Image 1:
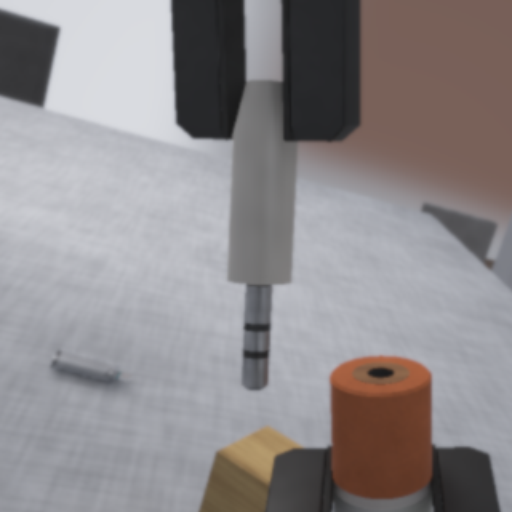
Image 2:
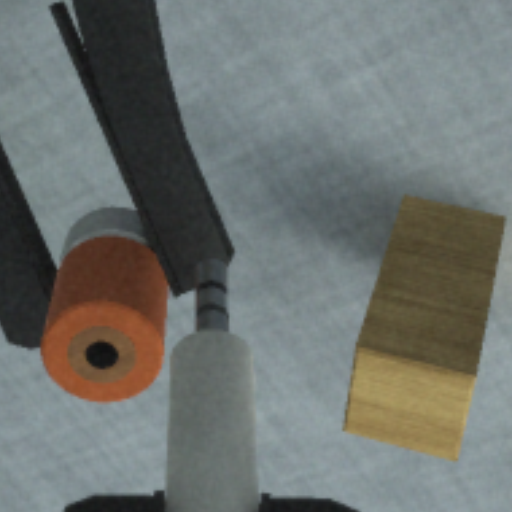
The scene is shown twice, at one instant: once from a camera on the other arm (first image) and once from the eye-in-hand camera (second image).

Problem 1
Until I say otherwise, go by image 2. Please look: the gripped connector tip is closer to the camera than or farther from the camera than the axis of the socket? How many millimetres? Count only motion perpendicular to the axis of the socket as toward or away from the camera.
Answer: 13.4 mm closer
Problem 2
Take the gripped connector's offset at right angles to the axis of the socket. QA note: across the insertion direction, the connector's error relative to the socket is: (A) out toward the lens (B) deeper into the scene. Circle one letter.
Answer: A
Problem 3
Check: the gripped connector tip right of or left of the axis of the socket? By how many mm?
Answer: 11.4 mm right
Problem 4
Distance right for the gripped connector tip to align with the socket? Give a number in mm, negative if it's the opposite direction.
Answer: -11.4
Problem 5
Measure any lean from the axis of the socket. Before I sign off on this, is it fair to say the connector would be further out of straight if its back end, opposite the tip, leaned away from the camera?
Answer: Yes
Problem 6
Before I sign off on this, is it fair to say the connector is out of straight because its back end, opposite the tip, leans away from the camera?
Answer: Yes
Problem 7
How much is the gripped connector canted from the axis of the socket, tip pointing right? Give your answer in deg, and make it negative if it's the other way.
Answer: -1
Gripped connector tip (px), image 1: (254, 388)
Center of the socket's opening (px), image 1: (380, 373)
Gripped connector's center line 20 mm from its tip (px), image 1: (261, 235)
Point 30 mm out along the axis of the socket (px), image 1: (378, 156)
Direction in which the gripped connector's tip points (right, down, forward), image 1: [-0.05, 1.00, 0.04]
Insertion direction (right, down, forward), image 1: [0.01, 0.98, 0.20]
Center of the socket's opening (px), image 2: (101, 354)
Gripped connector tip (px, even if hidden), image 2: (211, 266)
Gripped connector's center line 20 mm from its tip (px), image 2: (211, 405)
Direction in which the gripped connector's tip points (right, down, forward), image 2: [0.01, -0.57, 0.82]
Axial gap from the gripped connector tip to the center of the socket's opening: 0.6 mm
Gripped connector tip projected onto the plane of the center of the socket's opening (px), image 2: (211, 264)
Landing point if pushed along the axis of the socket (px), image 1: (254, 392)
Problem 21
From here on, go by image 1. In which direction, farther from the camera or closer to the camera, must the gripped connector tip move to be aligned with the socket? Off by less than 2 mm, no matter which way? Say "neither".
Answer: Farther
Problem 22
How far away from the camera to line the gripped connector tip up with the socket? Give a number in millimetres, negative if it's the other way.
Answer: +4.6
